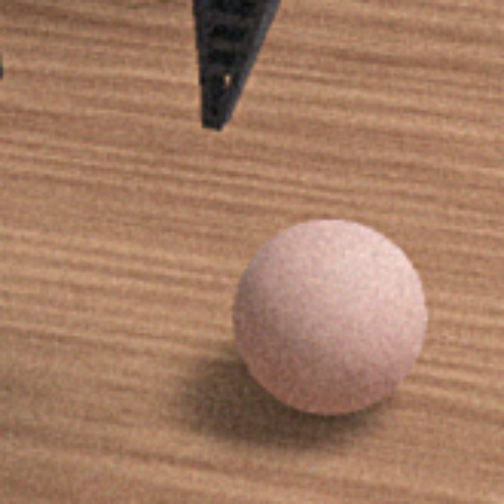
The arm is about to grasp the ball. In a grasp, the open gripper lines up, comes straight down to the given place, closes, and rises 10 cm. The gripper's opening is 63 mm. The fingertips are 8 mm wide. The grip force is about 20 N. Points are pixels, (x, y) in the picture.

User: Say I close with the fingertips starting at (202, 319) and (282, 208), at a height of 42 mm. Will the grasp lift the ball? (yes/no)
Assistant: no
